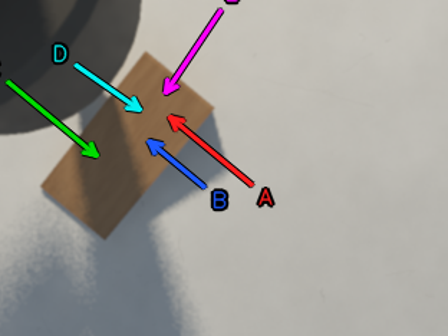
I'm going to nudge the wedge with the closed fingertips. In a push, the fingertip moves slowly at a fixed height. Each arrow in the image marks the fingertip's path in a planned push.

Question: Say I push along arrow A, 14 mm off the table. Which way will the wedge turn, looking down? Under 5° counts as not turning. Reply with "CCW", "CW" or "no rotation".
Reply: CCW
